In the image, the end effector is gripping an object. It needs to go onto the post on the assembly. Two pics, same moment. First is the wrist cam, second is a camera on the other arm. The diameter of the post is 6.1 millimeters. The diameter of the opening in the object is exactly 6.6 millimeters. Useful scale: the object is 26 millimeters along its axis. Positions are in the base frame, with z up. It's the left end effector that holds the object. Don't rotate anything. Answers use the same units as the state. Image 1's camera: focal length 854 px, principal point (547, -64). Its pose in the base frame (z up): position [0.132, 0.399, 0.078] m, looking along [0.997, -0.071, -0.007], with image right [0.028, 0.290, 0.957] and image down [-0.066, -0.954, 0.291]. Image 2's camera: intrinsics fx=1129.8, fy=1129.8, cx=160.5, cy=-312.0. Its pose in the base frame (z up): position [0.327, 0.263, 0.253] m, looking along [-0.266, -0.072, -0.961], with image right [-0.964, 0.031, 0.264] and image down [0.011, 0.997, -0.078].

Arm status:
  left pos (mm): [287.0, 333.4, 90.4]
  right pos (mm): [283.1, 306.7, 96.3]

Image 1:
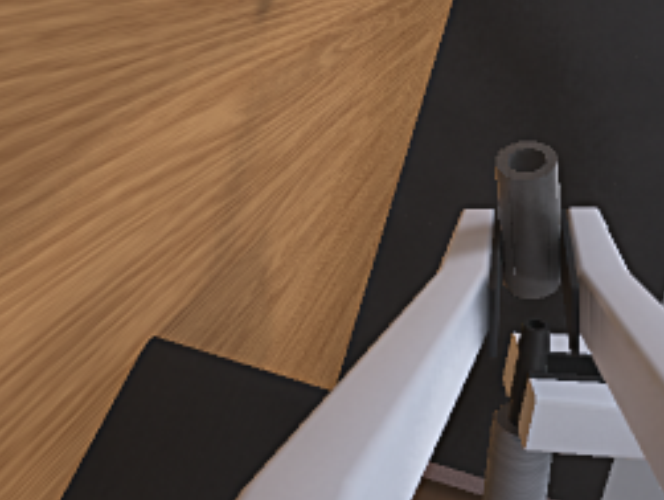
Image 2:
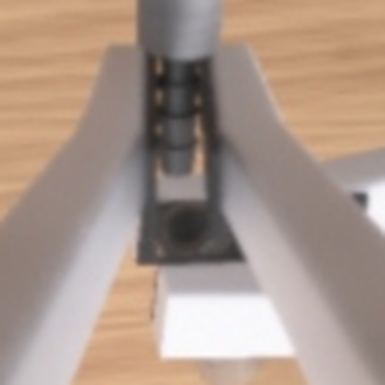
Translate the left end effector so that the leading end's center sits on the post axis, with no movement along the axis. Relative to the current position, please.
[2.3, 0.3, 1.8]
